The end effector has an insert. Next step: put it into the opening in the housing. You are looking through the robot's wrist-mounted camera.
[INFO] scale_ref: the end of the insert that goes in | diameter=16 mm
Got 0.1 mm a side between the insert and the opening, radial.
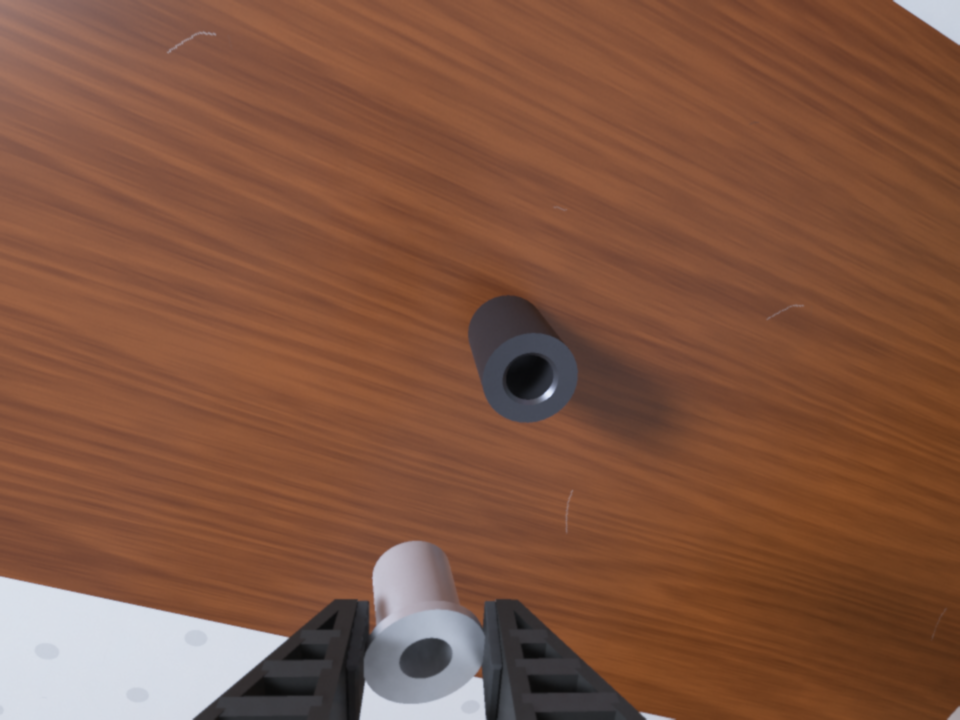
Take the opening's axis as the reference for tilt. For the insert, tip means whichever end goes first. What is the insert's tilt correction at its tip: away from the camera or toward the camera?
The tip needs 2° away from the camera.

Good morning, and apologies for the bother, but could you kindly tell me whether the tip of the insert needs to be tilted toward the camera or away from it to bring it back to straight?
Away

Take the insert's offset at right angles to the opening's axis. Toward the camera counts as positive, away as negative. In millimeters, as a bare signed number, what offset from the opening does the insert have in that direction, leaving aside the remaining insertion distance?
-2.8

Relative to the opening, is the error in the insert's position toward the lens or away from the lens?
Away from the lens

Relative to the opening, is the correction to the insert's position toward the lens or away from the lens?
Toward the lens

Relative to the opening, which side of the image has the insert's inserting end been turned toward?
Left

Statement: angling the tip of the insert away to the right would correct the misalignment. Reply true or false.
true

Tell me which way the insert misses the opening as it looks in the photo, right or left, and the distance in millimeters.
Left, 41.3 millimeters
